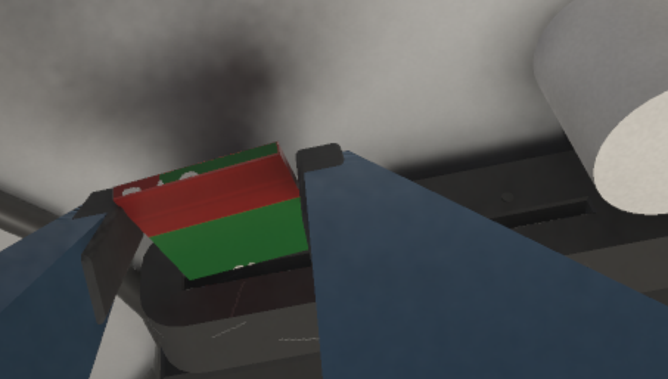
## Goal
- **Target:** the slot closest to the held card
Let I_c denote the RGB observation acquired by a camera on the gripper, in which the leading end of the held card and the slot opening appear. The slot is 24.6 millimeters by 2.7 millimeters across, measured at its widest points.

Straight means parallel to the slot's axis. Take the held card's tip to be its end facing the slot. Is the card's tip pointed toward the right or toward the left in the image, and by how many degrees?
Toward the right, 8°

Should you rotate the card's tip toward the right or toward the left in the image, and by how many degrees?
Toward the left, 8°

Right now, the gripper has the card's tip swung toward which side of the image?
Right

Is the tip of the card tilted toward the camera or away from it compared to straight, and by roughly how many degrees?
Away from the camera, 14°

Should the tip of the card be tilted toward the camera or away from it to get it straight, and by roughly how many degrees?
Toward the camera, 14°

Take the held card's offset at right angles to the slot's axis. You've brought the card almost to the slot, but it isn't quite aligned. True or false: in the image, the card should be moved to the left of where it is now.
True
